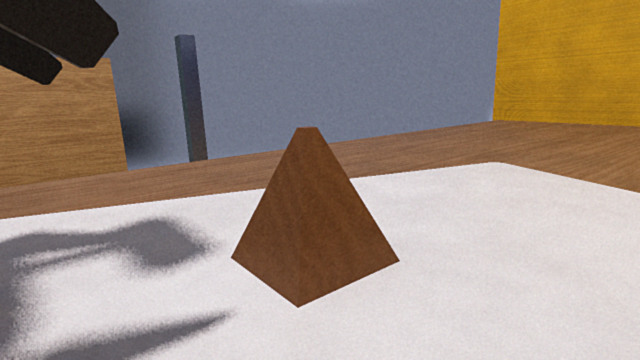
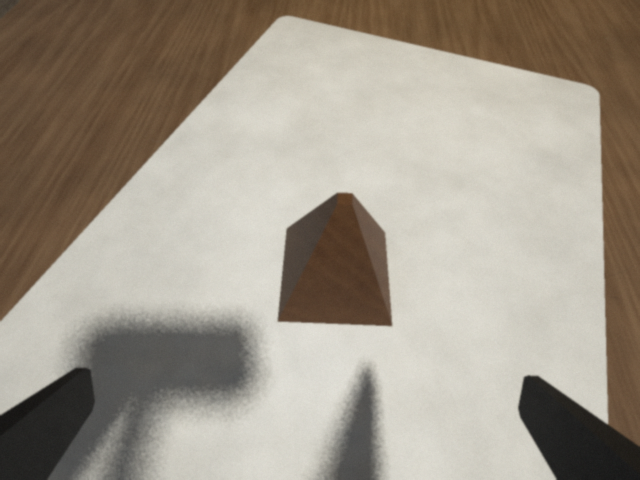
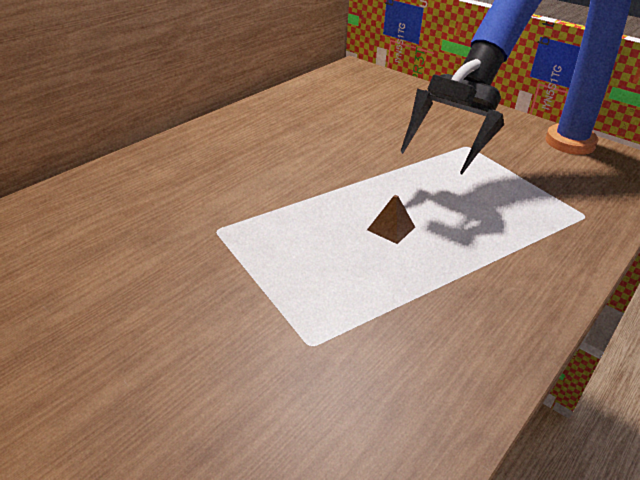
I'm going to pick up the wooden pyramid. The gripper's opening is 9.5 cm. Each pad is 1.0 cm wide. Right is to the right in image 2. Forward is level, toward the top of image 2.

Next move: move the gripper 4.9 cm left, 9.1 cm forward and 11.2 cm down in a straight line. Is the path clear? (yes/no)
no
